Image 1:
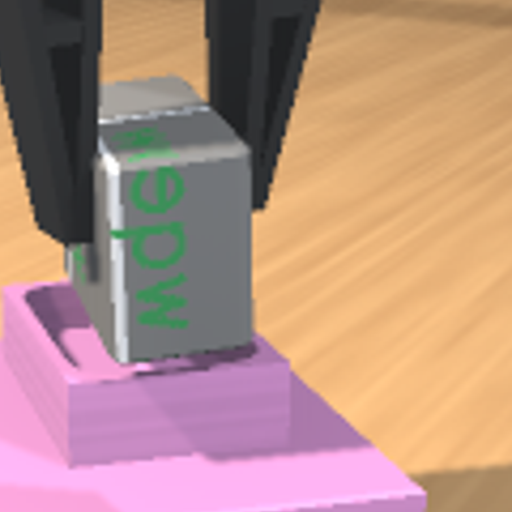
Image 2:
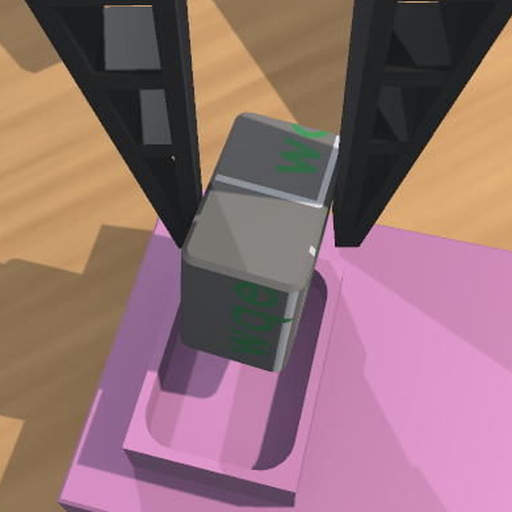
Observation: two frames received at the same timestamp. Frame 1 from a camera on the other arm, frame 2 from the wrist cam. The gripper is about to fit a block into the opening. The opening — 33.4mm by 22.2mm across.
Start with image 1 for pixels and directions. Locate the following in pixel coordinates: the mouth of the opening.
[134, 320]
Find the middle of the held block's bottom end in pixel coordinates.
[153, 305]
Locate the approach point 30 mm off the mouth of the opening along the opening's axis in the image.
[132, 75]
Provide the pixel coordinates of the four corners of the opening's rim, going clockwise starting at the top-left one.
[15, 288], [180, 273], [271, 358], [78, 377]
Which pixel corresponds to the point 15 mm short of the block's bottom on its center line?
[148, 184]
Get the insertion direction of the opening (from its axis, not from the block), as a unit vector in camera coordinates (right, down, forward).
[0.03, 0.97, 0.23]
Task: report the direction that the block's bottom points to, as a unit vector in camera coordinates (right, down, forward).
[0.07, 0.93, 0.36]
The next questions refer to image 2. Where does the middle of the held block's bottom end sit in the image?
[255, 284]
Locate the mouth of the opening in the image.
[239, 350]
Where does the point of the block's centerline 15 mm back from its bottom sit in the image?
[263, 227]
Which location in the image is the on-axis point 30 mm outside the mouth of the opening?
[230, 258]
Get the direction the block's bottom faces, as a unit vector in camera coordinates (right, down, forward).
[-0.06, 0.61, 0.79]
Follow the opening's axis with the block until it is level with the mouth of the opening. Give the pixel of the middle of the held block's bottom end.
[255, 298]
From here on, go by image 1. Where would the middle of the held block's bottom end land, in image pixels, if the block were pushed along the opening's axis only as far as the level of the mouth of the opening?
[153, 345]
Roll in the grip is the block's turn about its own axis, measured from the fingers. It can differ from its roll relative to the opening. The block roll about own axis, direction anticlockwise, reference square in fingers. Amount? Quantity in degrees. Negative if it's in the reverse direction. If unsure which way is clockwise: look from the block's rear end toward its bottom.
-16
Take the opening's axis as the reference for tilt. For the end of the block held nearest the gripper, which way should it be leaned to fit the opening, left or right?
right
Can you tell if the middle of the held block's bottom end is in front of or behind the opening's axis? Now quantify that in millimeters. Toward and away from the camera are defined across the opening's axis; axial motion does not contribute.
In front, 8.7 mm
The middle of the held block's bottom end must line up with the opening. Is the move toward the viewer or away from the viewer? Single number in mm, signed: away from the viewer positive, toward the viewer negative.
+8.7
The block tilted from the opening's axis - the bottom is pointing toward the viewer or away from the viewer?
Away
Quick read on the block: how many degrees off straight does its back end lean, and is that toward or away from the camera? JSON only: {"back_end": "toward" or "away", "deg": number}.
{"back_end": "toward", "deg": 8}
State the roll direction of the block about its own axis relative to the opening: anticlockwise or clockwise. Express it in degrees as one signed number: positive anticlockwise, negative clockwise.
-2
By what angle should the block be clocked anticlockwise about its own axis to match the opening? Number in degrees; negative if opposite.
+2
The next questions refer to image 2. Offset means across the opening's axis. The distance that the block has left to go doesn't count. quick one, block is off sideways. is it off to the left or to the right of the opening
to the right
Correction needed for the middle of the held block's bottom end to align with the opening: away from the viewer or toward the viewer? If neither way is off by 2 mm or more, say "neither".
Toward
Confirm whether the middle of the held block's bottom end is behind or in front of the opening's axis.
Behind
